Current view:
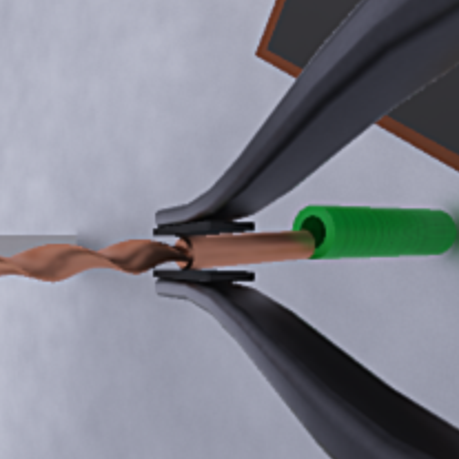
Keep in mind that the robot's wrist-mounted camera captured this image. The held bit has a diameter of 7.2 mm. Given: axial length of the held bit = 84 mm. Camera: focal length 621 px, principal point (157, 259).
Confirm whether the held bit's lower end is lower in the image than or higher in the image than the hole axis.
Lower
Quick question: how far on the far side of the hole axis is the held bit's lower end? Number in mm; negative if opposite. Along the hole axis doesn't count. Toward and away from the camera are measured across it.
1.9
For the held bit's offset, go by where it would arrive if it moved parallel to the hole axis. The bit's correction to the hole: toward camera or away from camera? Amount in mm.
Toward camera, 1.9 mm.
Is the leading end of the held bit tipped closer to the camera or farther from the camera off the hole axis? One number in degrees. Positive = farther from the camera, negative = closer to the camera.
-1
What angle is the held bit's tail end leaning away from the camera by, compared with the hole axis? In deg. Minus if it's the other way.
1
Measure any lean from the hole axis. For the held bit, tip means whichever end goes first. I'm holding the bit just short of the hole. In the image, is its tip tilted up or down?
Up
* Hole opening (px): (312, 232)
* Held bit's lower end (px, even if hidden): (305, 244)
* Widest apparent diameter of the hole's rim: 34 px
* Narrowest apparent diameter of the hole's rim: 26 px
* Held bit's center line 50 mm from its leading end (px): (132, 257)
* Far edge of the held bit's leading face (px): (297, 244)
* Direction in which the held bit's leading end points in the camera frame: [0.83, -0.06, 0.56]
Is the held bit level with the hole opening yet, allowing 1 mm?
Yes
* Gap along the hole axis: 0.3 mm
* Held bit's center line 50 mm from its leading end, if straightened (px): (134, 247)
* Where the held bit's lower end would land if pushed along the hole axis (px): (306, 244)
